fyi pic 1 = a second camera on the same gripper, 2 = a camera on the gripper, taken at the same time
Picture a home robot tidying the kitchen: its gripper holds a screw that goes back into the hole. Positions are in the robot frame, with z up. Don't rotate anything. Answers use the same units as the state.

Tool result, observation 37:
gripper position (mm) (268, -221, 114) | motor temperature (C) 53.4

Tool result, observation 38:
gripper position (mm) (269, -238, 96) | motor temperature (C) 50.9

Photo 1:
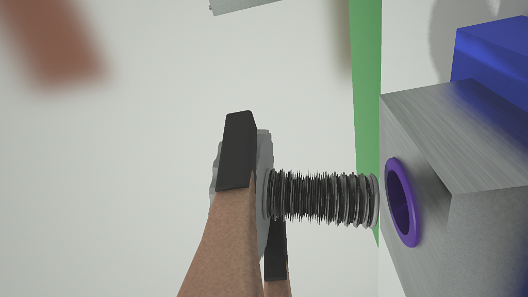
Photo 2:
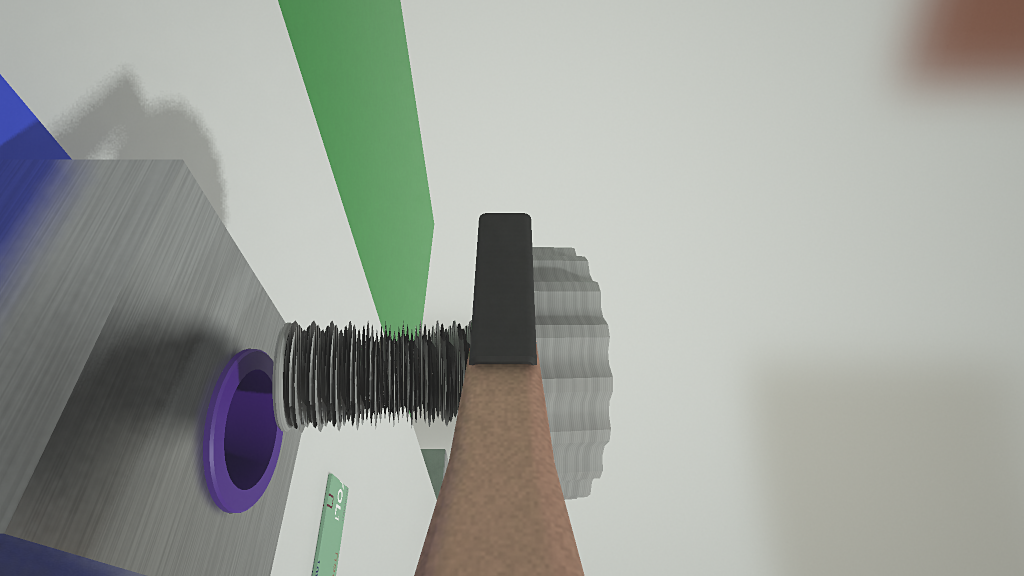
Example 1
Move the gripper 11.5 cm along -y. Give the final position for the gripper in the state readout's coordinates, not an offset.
(269, -353, 96)
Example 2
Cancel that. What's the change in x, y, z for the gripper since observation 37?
(1, -17, -18)
